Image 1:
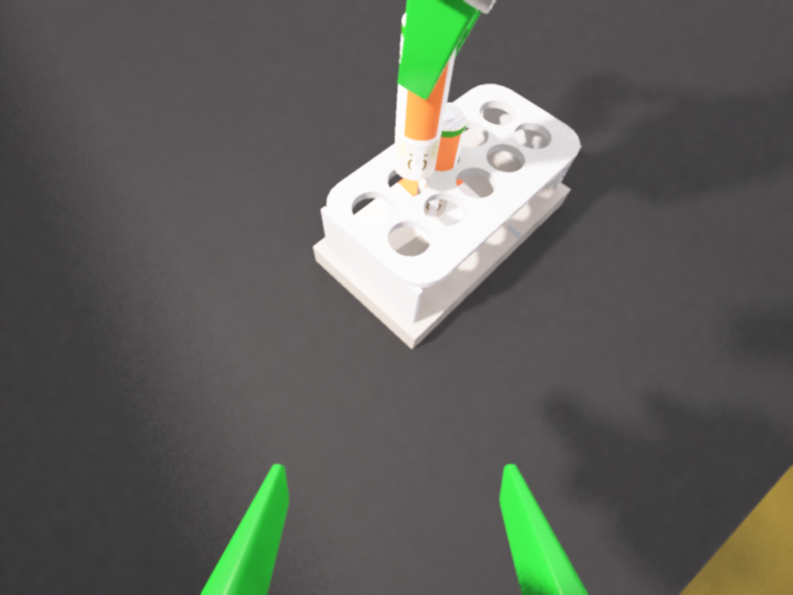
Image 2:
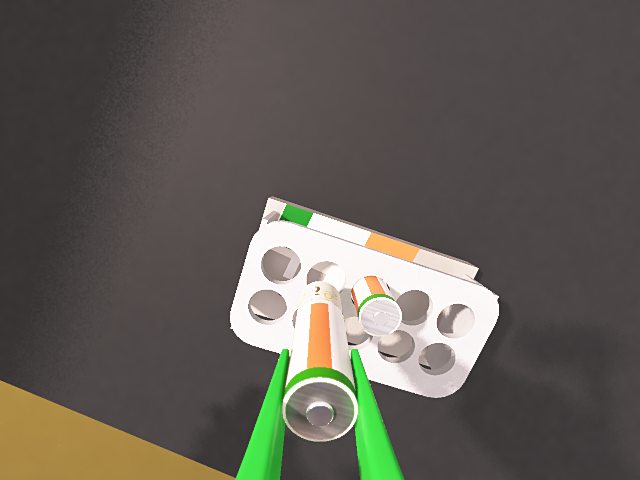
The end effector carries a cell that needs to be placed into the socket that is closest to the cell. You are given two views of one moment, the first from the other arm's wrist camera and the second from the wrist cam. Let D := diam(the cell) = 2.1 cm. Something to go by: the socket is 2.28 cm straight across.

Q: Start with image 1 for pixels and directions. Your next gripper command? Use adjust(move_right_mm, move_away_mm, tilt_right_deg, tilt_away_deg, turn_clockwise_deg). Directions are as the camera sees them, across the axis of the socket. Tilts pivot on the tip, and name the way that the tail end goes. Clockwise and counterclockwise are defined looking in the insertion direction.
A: adjust(-2.8, 4.8, 0, 0, 0)
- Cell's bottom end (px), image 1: (414, 165)
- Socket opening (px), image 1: (407, 181)
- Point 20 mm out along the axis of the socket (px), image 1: (410, 153)
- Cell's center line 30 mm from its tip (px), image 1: (420, 115)
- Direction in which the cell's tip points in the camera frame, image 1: [-0.04, 0.45, 0.89]
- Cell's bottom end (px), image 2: (320, 300)
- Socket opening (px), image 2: (326, 280)
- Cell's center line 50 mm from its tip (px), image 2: (320, 363)
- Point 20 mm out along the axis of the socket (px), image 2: (327, 294)
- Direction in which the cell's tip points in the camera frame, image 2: [0.00, -0.23, 0.97]
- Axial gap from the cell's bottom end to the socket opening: 1.71 cm
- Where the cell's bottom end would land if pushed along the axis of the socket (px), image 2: (320, 287)
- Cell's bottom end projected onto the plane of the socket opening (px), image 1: (411, 188)
